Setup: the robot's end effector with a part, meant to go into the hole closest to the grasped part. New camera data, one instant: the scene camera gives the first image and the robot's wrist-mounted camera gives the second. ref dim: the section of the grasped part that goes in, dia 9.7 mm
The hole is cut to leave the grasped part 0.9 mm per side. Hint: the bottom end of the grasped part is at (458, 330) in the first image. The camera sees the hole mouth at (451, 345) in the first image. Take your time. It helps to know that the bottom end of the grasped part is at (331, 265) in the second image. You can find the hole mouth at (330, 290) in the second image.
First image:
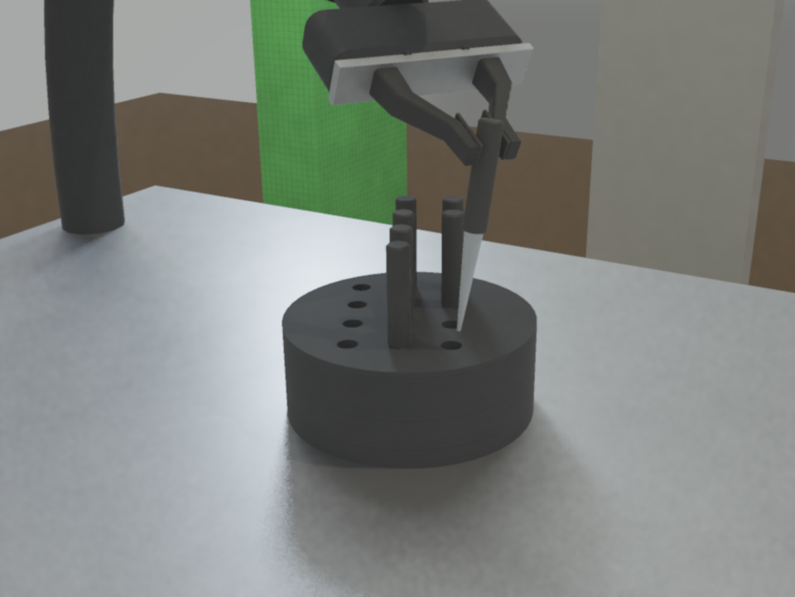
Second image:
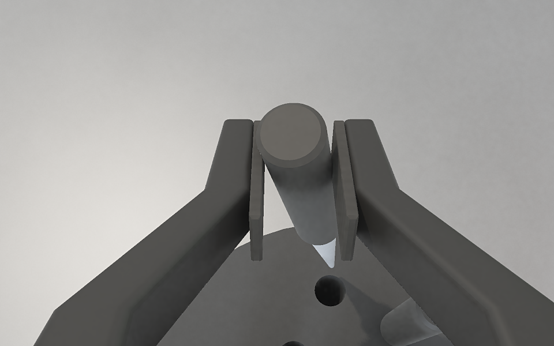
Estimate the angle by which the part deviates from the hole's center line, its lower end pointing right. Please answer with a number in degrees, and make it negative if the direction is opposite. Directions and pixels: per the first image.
-8

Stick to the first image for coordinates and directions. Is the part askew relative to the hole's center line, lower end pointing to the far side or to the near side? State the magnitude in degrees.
5° to the near side

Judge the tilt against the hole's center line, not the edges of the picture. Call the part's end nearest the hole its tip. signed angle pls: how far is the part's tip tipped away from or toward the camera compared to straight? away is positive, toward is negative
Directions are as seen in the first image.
-5°

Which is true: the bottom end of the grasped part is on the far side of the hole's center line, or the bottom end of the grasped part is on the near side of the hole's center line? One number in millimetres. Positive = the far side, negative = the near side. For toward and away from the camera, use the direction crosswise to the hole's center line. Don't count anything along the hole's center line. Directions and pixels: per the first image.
-6.0

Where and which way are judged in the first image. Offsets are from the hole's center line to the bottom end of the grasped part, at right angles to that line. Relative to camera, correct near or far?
Far
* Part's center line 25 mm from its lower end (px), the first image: (465, 284)
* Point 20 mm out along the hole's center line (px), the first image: (451, 310)
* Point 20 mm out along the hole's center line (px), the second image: (335, 280)
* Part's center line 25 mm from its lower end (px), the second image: (326, 248)
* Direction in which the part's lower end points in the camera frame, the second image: [0.16, 0.37, 0.92]
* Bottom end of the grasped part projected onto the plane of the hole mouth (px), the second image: (328, 271)
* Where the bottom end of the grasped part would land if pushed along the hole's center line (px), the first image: (458, 350)
